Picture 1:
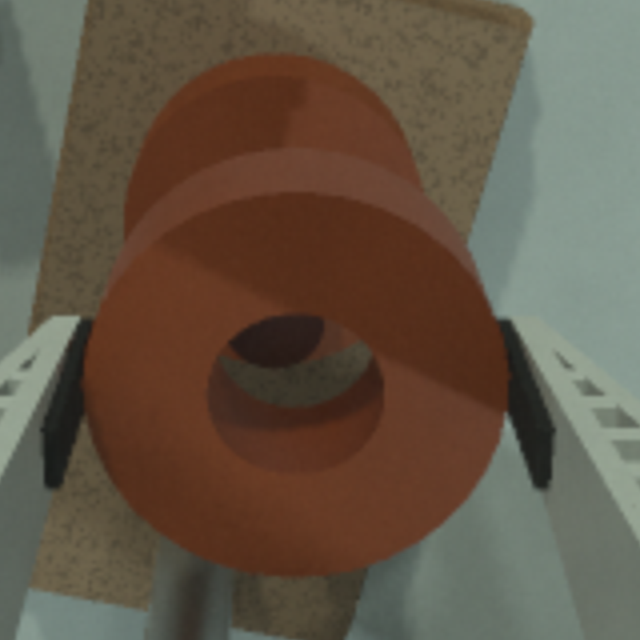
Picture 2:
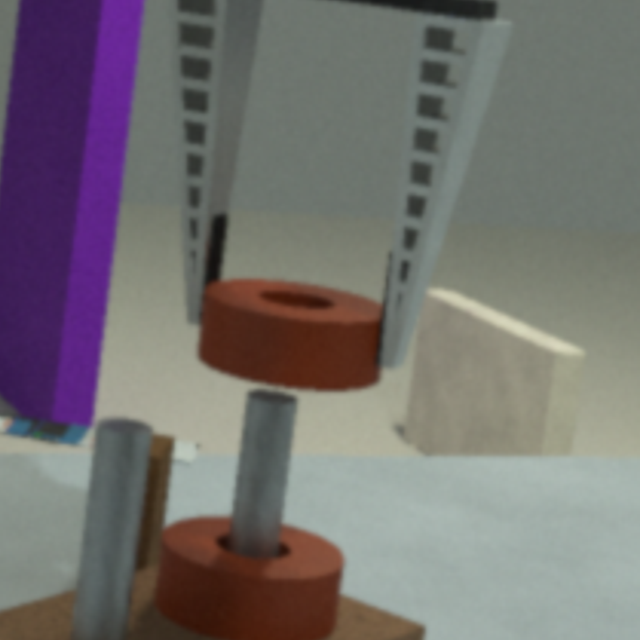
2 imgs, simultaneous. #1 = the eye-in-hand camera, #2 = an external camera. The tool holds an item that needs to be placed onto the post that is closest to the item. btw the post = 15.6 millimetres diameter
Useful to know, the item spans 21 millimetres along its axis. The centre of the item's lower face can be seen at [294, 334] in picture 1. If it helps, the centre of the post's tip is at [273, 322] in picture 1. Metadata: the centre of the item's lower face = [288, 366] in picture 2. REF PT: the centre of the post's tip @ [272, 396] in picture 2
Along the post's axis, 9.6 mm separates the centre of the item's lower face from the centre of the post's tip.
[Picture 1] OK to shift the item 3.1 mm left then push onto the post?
Yes. It's already straight, so go ahead.
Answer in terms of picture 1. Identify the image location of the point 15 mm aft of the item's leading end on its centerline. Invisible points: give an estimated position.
[295, 378]
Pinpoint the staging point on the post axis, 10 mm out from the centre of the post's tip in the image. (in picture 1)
[273, 348]
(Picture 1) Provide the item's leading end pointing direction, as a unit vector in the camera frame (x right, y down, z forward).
[0.00, -0.38, 0.92]
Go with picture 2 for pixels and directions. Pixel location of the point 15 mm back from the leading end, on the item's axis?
[294, 318]
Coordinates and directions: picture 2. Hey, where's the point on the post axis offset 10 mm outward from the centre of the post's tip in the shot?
[276, 364]
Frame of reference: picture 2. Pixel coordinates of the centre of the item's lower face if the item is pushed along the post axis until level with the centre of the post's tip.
[284, 397]
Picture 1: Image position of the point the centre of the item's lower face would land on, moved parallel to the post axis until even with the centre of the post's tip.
[294, 310]
